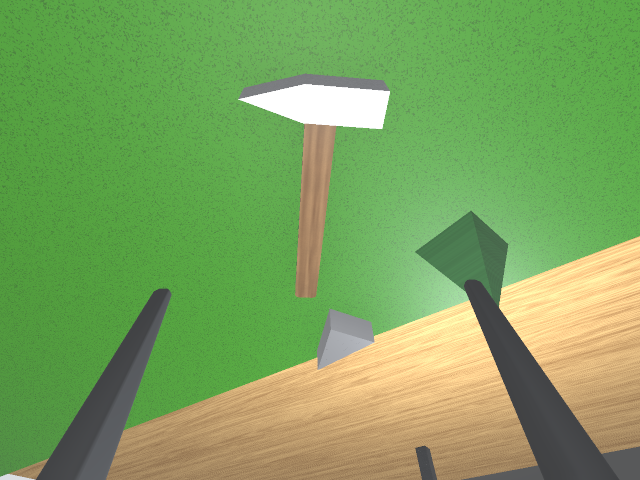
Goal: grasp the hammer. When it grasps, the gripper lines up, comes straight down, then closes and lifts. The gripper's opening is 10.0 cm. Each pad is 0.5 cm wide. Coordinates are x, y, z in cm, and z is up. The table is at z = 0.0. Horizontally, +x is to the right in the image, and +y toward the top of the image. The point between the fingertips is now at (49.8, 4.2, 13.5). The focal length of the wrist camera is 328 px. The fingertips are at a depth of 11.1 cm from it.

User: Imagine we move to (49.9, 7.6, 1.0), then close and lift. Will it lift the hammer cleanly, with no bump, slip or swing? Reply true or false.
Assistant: false

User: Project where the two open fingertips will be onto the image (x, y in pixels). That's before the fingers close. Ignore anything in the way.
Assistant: (225, 80) and (403, 76)
